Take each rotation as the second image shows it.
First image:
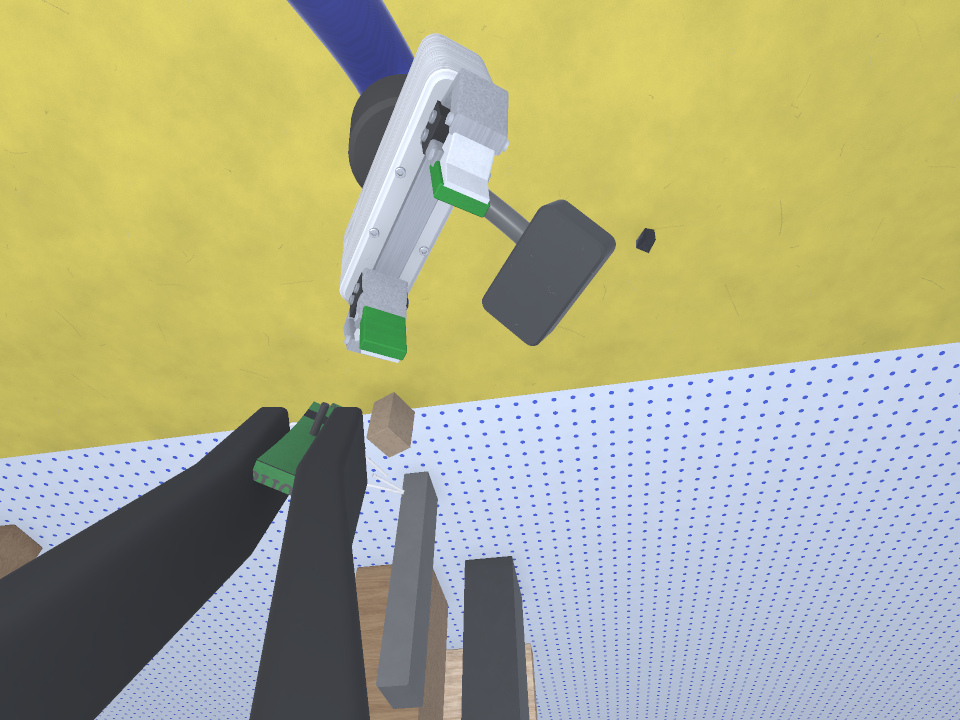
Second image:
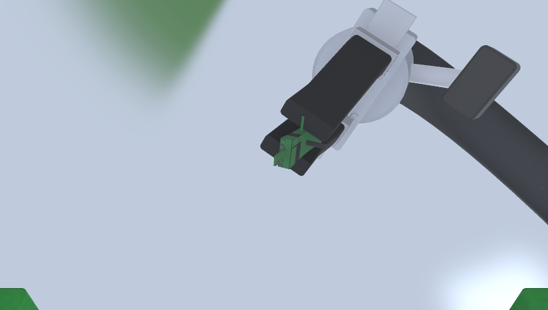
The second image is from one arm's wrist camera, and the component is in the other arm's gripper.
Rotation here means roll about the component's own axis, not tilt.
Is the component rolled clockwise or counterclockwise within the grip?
Counterclockwise
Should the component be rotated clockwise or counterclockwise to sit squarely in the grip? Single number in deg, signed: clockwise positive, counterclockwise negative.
+25
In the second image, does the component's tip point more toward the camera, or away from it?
Toward
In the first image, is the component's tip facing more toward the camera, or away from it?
Away
